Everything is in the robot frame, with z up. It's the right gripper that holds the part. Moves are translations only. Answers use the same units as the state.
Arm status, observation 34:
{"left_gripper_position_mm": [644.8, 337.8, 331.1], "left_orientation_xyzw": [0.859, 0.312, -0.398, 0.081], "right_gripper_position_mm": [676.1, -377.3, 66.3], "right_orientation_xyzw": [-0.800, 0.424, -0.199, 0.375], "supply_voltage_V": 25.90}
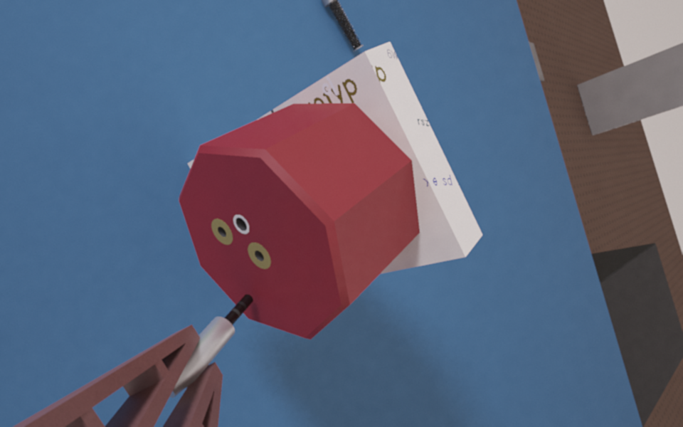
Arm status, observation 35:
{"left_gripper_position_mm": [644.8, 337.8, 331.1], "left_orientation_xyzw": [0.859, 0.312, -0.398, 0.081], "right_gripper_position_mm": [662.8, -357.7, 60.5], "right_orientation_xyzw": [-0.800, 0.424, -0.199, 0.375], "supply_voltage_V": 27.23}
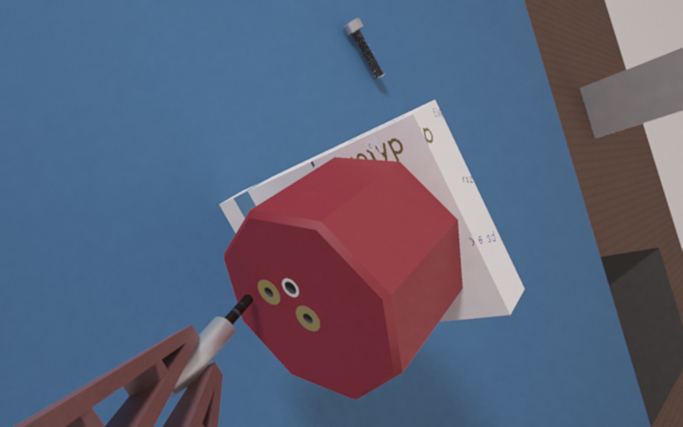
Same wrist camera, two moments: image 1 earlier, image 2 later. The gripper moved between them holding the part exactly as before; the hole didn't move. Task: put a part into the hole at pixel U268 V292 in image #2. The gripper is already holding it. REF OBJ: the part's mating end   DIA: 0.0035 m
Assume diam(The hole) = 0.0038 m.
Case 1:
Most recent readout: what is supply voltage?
27.23 V

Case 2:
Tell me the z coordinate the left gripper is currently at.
331.1 mm
